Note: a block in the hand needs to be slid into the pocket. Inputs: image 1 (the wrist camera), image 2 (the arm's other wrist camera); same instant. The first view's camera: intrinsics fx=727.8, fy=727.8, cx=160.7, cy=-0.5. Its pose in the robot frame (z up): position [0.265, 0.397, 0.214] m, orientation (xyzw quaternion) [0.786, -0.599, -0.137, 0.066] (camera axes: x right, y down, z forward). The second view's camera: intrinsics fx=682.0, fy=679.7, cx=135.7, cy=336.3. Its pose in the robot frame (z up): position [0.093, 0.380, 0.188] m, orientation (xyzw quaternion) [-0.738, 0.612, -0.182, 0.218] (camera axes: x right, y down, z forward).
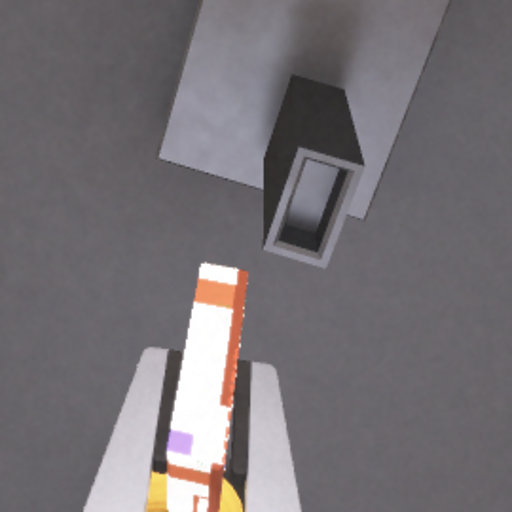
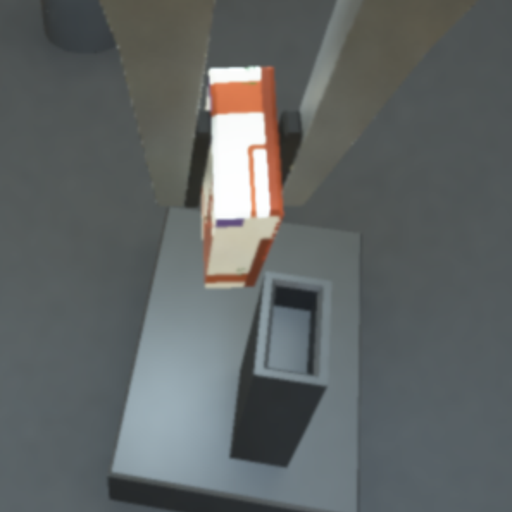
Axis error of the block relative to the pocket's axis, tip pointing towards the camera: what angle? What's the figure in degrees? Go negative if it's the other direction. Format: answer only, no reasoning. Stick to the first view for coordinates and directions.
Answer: 20.3

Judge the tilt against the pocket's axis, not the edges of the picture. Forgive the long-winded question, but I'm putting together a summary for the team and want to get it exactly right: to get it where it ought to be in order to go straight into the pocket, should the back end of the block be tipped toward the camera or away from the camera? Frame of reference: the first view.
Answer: Toward

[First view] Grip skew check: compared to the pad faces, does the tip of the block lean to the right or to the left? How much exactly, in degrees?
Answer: right, 3.6 degrees

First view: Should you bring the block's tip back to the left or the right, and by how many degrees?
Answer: The left, 5.5°

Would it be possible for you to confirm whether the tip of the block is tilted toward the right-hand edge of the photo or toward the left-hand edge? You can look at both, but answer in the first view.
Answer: It is tilted toward the right-hand edge.

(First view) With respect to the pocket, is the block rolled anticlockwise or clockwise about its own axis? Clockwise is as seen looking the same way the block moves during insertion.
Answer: anticlockwise

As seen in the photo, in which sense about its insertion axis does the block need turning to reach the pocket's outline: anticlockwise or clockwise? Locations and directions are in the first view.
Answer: clockwise

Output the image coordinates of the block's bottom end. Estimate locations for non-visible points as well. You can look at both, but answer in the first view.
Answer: (222, 297)

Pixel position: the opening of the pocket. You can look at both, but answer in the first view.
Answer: (312, 209)

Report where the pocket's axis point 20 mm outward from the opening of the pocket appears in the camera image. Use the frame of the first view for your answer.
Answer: (318, 263)

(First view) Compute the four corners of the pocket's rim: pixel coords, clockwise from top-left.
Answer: (307, 161), (348, 173), (317, 255), (278, 243)

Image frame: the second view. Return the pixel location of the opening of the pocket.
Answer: (294, 325)

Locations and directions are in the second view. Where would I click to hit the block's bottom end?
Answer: (226, 230)

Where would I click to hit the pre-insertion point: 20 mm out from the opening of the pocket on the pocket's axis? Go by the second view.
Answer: (315, 268)

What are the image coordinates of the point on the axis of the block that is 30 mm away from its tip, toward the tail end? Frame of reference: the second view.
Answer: (243, 149)

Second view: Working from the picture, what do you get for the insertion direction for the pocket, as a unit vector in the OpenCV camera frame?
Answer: [0.00, 0.54, 0.84]

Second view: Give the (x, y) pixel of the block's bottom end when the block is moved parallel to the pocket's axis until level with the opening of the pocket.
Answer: (209, 331)

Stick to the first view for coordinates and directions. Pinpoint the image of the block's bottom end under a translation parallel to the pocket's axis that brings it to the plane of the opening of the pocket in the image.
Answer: (230, 204)

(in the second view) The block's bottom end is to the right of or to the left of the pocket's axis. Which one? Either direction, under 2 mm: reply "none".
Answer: left
